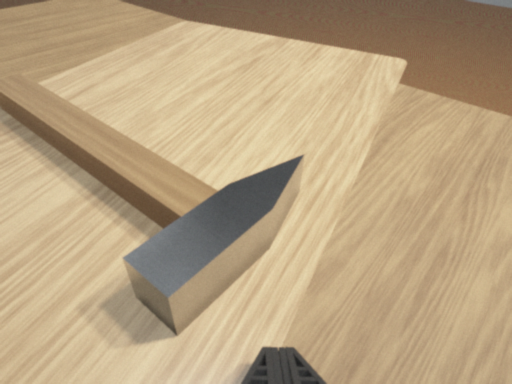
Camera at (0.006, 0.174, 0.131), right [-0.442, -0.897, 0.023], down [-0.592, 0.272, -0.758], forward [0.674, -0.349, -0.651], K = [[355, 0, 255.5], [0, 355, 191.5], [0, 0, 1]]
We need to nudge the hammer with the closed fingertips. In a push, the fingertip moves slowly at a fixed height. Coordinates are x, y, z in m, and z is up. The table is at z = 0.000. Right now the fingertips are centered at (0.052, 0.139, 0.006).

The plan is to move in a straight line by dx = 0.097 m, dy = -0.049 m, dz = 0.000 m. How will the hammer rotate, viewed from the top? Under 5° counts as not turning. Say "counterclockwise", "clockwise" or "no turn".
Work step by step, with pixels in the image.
The push goes from (277, 358) to (270, 171).
In the image, it goes mostly up.
The center of mass is at (202, 221). Projected to the push's height, it's at (203, 230).
The push's line passes right of the center of mass.
Pushing up, right of the center of mass, turns it counterclockwise.
Answer: counterclockwise
